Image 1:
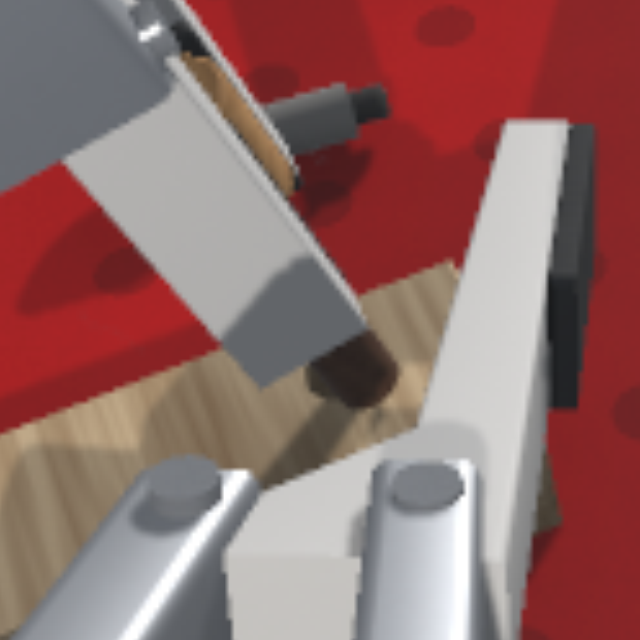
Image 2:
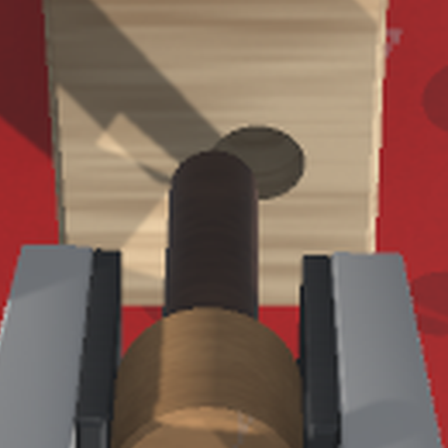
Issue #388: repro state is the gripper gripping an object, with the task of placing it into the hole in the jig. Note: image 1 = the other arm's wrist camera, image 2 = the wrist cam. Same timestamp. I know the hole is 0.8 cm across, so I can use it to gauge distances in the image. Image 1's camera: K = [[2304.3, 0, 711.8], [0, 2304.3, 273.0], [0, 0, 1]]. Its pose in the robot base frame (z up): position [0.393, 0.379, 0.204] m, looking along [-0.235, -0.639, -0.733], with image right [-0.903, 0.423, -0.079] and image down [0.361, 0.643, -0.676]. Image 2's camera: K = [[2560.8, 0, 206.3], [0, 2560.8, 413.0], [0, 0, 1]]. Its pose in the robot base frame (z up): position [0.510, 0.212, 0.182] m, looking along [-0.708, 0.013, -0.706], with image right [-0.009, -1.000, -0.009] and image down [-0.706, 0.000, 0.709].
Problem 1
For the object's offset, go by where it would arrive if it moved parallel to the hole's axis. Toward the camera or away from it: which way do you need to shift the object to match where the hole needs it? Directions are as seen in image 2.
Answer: Toward

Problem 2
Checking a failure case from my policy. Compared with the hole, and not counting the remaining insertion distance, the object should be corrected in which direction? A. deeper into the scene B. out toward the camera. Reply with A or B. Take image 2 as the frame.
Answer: B

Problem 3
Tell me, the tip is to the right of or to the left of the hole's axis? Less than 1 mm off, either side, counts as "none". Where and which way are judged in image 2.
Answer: Left

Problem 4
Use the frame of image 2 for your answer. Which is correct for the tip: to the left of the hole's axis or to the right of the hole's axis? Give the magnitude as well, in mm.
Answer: 3.6 mm left

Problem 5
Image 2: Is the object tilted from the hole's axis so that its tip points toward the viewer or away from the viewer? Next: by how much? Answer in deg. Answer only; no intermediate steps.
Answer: 14 degrees away
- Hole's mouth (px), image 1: (340,371)
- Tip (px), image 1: (367,380)
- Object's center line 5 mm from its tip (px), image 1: (348,355)
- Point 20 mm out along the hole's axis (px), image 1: (301,244)
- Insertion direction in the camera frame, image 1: [0.08, 0.68, 0.73]
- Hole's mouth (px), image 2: (256,163)
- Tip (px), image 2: (213,190)
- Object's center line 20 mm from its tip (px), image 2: (210,306)
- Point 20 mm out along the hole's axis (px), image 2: (258,329)
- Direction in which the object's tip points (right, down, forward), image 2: [0.01, -0.52, 0.86]
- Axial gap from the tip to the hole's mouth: 1.0 mm
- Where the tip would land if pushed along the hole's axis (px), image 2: (213,182)
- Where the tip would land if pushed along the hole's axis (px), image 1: (369,386)

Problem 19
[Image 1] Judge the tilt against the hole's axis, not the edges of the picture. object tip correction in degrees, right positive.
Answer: -14

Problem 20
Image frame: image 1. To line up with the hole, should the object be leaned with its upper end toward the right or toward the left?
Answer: Its upper end should be leaned toward the right.
